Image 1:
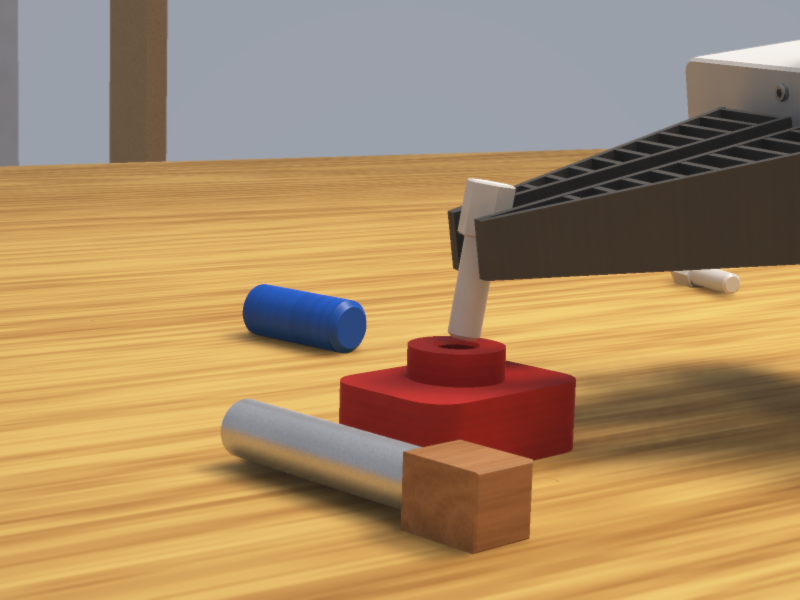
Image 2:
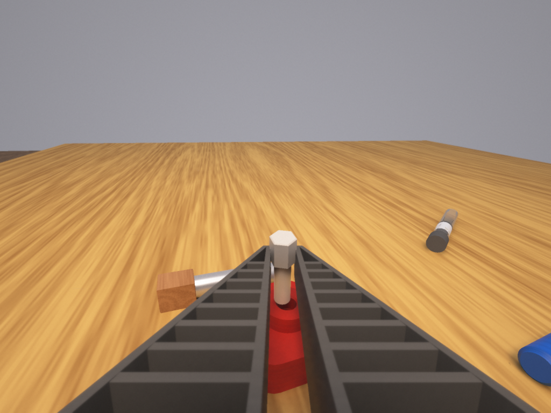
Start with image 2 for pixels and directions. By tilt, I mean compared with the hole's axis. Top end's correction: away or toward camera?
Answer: away
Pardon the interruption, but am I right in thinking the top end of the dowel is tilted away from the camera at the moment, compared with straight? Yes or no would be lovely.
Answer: No
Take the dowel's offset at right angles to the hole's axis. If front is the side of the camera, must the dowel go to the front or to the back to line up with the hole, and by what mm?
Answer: To the back, 0.6 mm.
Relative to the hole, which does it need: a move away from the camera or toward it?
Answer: away
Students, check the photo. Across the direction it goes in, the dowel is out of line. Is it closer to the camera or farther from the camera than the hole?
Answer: Closer
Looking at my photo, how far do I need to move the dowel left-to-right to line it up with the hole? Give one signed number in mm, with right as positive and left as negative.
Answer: +2.6 mm
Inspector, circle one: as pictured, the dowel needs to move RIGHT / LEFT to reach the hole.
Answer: Right
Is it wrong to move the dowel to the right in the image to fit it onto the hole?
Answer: No
